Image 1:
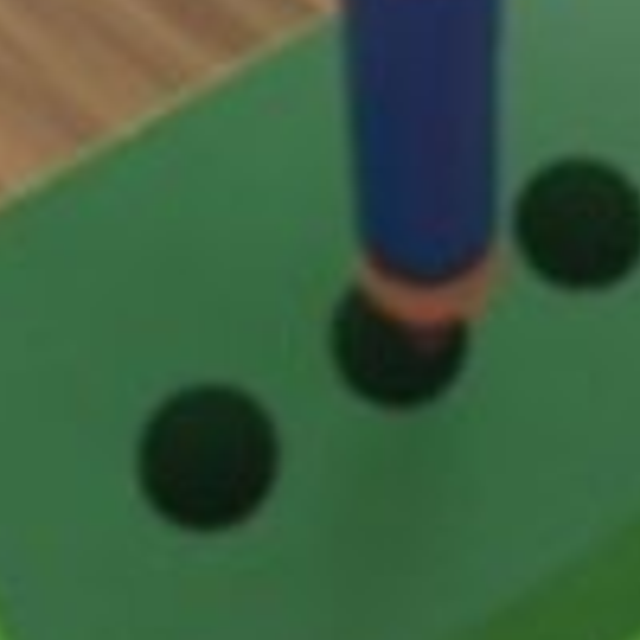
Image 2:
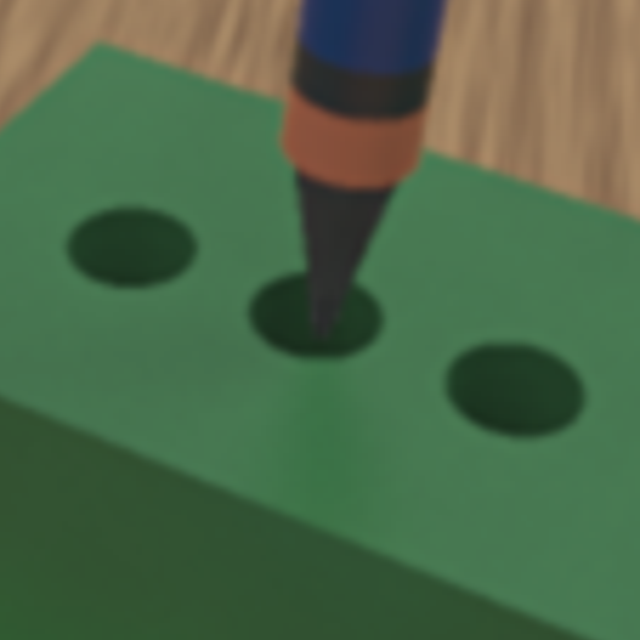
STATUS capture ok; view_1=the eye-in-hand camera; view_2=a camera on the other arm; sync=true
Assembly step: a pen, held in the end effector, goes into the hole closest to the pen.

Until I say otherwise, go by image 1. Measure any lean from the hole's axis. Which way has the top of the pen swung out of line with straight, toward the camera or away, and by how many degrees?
Away from the camera, 5°

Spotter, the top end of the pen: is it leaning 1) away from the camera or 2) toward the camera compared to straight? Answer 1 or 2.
1

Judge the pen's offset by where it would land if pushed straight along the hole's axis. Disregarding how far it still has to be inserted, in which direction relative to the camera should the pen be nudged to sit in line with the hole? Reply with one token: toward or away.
away

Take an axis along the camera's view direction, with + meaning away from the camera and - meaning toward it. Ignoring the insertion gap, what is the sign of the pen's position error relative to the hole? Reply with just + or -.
-

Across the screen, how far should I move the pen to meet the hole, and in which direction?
2 mm to the left
